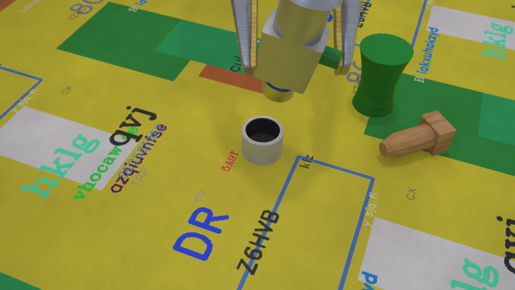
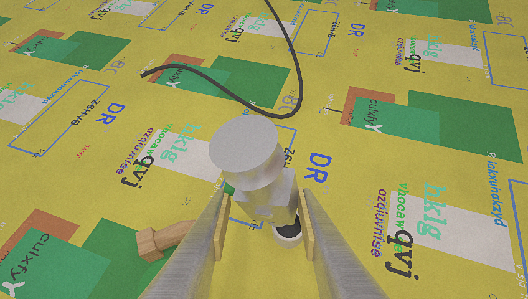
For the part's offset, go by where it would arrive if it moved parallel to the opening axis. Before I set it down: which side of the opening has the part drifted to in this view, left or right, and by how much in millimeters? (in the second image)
Left, 6 millimeters
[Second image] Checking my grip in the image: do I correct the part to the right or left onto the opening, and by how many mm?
Right, 6 mm
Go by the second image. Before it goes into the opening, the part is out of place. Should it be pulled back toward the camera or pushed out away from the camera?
Pushed out
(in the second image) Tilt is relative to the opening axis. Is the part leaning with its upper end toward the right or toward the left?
Its upper end is leaning toward the left.
